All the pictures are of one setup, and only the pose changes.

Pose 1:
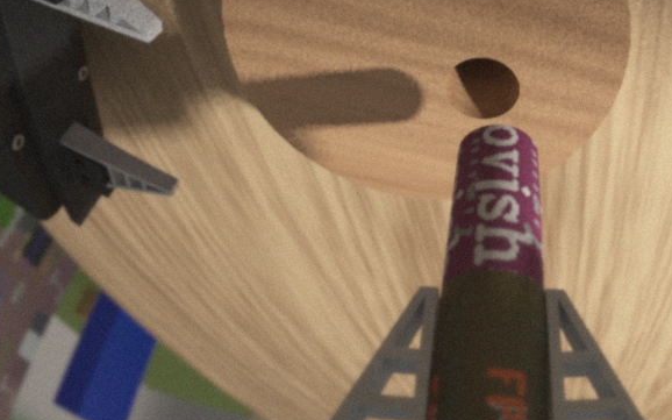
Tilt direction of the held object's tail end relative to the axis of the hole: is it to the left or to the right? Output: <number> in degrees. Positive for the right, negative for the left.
0.4
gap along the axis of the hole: 19.5 mm

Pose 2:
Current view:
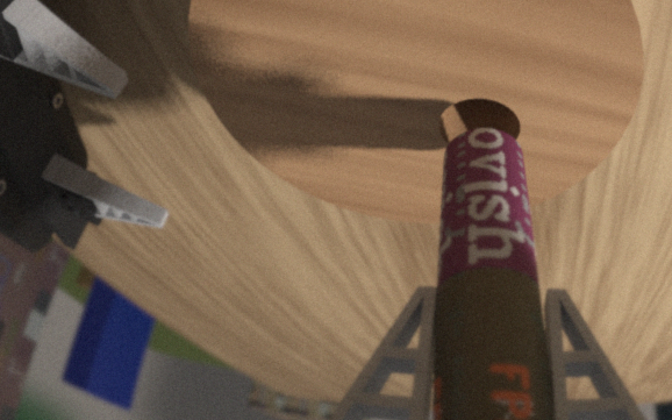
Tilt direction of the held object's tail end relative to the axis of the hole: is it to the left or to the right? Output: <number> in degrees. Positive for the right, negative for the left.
2.6
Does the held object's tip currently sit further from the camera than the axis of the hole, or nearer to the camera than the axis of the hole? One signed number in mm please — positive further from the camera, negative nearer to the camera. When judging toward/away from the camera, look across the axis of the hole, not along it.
-1.4
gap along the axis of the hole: 8.6 mm

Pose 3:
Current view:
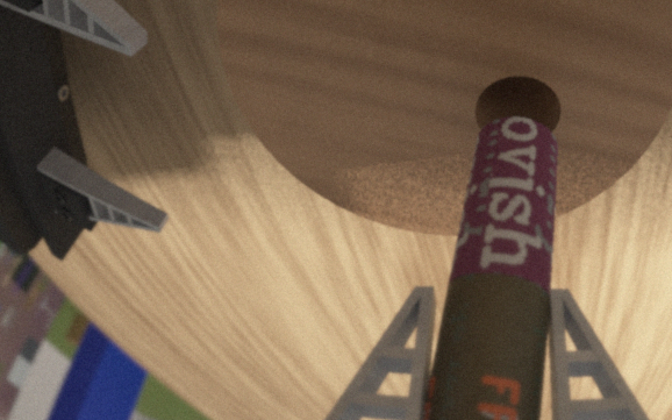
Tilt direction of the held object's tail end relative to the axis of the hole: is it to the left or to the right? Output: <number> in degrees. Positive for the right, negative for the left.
-6.4
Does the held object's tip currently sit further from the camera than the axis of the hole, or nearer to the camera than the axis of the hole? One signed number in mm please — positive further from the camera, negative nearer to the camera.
1.8
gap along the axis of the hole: 7.2 mm
